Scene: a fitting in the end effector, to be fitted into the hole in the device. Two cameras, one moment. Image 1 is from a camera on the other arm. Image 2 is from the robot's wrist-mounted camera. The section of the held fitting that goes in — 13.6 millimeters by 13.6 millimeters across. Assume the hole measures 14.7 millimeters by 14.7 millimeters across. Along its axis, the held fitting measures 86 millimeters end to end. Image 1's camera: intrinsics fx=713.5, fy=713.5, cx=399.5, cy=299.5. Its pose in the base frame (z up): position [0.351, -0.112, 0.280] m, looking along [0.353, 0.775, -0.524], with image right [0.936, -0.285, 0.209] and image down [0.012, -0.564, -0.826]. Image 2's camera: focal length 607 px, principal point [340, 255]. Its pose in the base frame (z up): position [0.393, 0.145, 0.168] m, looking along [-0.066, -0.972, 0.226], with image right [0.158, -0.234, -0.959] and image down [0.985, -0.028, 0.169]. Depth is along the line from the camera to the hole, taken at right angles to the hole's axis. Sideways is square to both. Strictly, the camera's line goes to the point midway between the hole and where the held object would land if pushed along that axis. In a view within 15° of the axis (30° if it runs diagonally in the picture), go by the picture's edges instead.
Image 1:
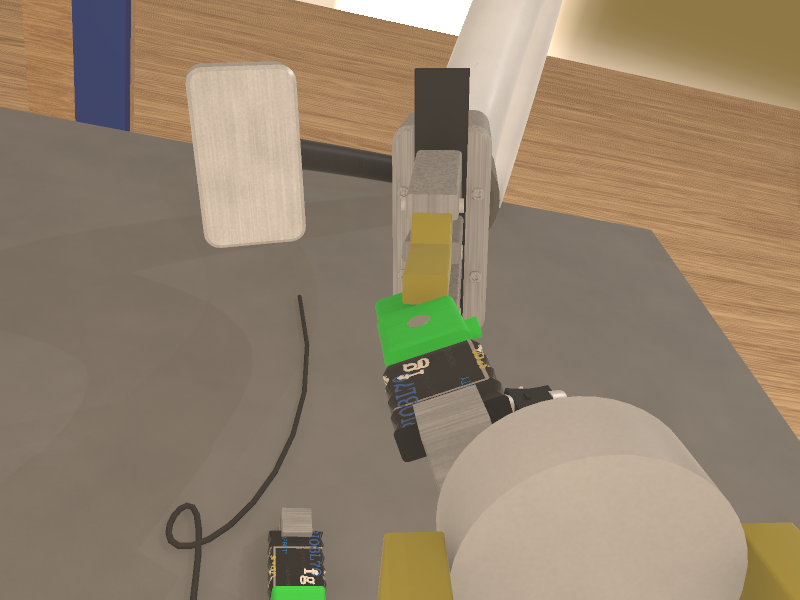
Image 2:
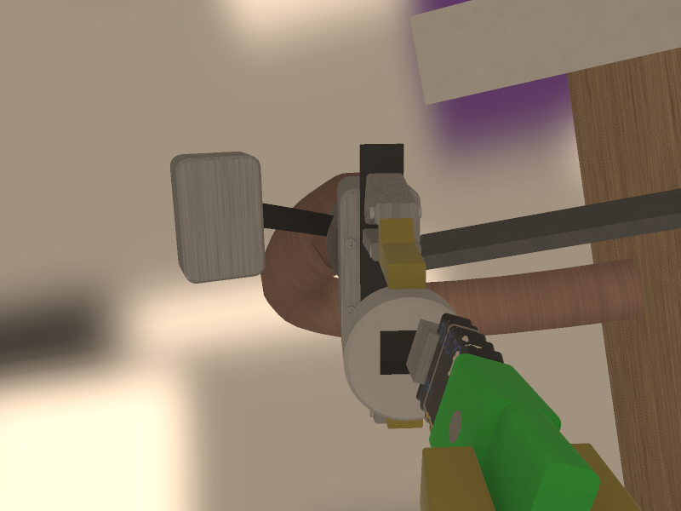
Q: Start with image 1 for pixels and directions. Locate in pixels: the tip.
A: [465, 459]
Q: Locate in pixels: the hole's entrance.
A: [545, 497]
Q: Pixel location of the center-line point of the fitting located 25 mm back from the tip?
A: [444, 397]
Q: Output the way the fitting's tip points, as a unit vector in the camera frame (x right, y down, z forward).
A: [0.10, 0.34, -0.93]
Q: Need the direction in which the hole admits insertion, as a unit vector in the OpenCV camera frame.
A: [0.06, 0.35, -0.94]
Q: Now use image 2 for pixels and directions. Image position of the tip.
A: [435, 347]
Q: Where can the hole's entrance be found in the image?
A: [403, 352]
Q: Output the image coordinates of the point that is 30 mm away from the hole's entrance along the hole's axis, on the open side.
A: [417, 393]
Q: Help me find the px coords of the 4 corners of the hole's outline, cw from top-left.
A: [380, 331], [426, 330], [425, 373], [380, 374]
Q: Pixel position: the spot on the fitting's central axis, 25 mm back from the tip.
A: [455, 379]
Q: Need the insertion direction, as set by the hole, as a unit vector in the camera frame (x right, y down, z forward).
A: [-0.03, -0.21, 0.98]
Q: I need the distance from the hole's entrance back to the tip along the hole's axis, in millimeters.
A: 21
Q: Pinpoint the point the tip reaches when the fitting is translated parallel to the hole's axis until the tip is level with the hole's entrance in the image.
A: [423, 323]
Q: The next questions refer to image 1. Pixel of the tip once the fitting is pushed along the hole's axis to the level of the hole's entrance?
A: [484, 532]
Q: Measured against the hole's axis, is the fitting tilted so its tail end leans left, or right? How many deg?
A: 3° left
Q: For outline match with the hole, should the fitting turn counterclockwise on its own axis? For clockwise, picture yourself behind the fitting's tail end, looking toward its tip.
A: Yes
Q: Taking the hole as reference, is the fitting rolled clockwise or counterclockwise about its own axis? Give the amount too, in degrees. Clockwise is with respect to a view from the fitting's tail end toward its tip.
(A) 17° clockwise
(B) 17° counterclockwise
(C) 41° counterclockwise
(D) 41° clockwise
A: A
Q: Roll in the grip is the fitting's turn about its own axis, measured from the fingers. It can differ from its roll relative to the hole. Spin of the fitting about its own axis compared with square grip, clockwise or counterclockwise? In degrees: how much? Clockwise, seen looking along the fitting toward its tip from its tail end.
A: 17° clockwise
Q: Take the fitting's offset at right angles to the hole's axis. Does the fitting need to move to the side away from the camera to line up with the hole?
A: No
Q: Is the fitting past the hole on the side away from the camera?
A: Yes
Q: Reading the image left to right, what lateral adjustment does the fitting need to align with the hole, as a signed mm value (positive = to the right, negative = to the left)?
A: +11 mm
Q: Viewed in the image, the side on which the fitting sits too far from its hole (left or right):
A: Left
